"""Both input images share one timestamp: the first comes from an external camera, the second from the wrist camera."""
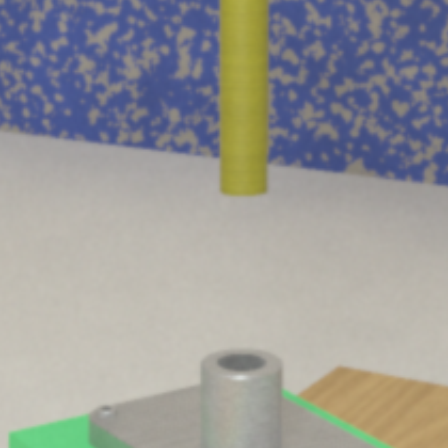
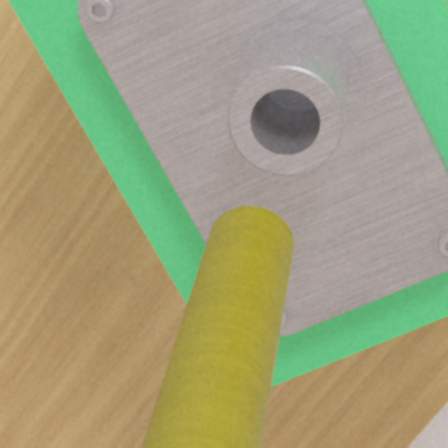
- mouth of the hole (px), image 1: (241, 362)
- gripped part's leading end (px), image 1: (244, 191)
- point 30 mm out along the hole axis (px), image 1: (243, 244)
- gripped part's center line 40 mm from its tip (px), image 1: (244, 20)
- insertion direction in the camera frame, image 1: [0.04, 0.90, 0.44]
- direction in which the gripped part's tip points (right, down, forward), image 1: [0.04, 0.93, 0.36]
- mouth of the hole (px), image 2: (285, 122)
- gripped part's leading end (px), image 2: (251, 242)
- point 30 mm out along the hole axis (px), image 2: (264, 193)
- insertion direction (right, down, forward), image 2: [0.05, -0.29, 0.95]
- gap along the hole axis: 42.6 mm
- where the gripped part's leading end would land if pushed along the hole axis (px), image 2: (283, 130)
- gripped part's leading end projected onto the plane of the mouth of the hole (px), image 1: (242, 360)
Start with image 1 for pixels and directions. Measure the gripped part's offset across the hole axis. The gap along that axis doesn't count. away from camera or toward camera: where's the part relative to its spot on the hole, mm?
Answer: away from camera, 1.5 mm
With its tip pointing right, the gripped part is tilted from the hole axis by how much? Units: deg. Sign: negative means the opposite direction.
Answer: 1
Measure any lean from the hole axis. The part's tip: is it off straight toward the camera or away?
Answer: Toward, by 5°.
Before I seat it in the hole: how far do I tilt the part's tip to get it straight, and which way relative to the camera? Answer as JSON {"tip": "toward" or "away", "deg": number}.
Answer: {"tip": "away", "deg": 5}
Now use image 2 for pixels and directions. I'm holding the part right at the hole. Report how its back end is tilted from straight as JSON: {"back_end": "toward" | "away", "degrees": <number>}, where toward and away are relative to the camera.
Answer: {"back_end": "away", "degrees": 5}
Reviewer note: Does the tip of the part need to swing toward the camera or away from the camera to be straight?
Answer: The tip needs to swing 5° away from the camera.
